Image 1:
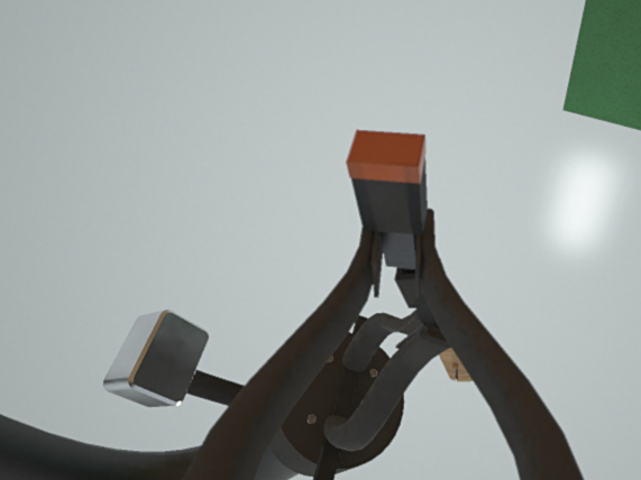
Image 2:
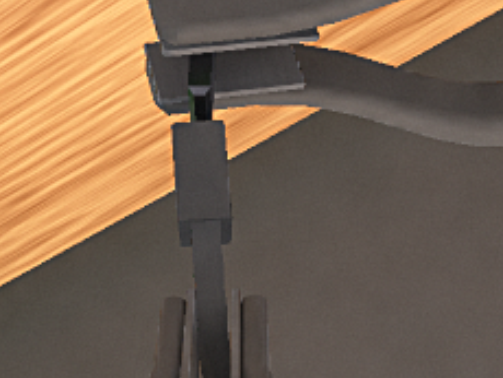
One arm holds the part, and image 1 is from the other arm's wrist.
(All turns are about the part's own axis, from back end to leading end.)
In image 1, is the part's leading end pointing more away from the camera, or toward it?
toward
